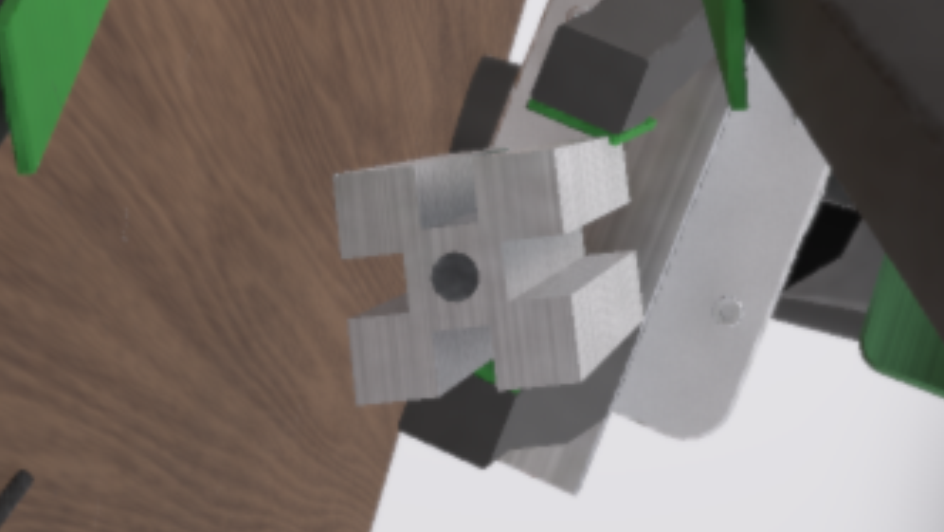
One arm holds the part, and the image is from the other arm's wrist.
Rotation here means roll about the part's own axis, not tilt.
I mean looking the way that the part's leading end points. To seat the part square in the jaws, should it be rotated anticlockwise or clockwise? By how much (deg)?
29 degrees anticlockwise
